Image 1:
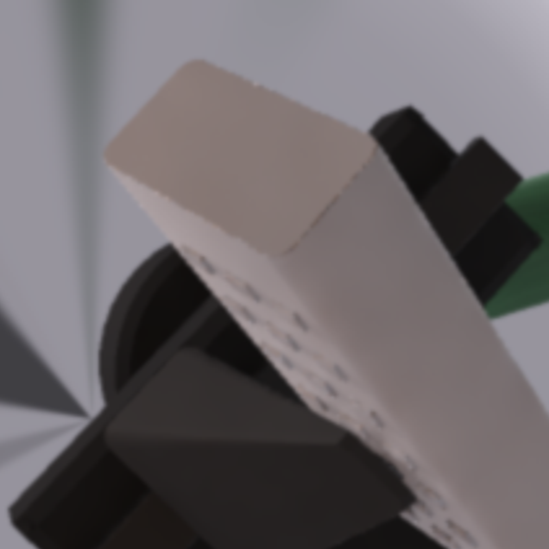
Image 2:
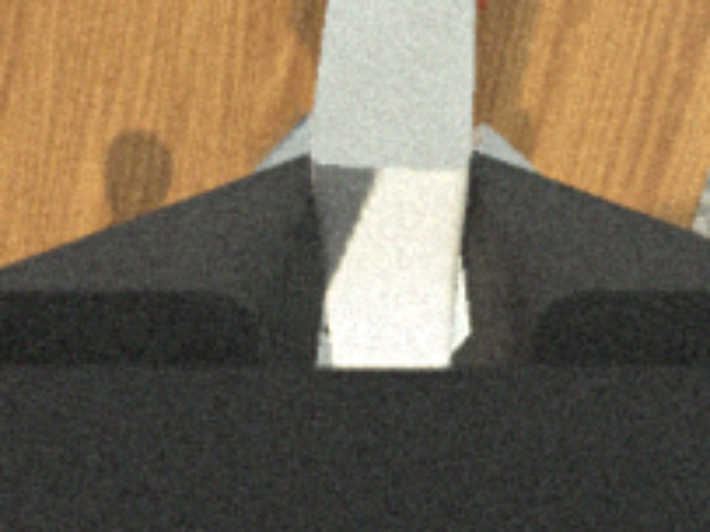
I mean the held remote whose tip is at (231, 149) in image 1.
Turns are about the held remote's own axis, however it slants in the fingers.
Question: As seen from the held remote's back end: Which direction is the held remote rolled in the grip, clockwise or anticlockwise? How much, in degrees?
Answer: Clockwise, 4 degrees
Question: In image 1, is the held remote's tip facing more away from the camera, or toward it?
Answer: Toward
